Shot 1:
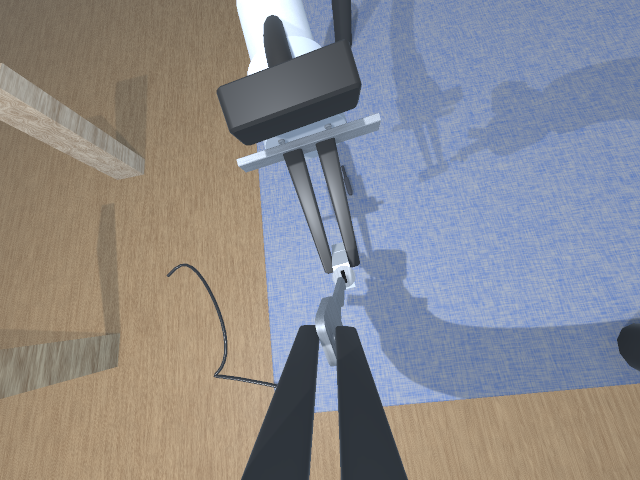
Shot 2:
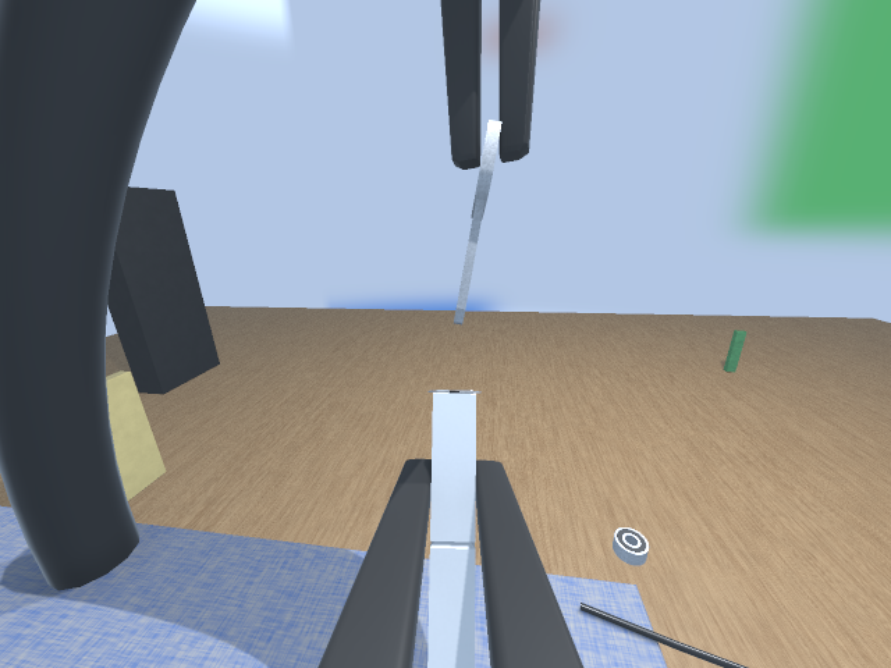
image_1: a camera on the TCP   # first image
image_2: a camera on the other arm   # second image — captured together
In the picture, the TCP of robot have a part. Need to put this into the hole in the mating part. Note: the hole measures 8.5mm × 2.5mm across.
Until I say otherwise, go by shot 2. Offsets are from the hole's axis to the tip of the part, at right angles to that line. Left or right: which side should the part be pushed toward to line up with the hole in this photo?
left
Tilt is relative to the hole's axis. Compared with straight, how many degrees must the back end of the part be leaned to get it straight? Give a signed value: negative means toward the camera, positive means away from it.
-2°
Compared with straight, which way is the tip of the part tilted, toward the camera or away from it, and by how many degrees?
Toward the camera, 2°
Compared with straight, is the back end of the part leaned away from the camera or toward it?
Away from the camera
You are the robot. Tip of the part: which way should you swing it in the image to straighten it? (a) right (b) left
a
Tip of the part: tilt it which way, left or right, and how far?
9° to the right
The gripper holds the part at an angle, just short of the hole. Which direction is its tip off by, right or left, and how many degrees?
Left, 9 degrees
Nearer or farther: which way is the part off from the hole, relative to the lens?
Nearer
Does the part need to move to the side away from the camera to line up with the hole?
Yes
